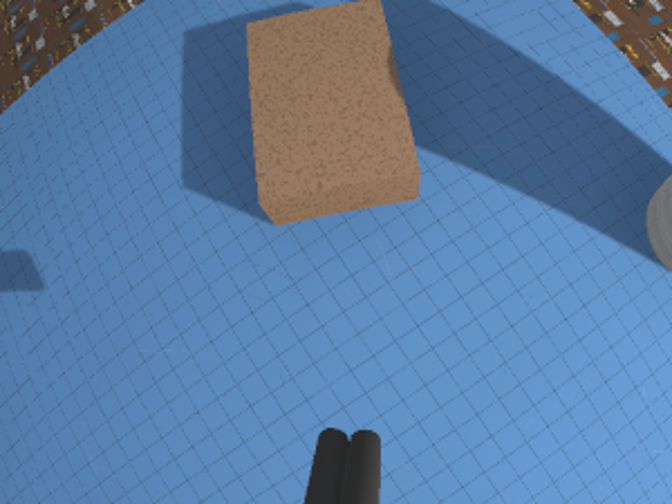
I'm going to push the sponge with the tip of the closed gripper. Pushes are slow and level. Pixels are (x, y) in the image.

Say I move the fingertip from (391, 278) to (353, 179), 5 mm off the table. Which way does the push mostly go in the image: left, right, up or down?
up

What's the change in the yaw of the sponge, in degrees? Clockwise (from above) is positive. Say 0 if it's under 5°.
0
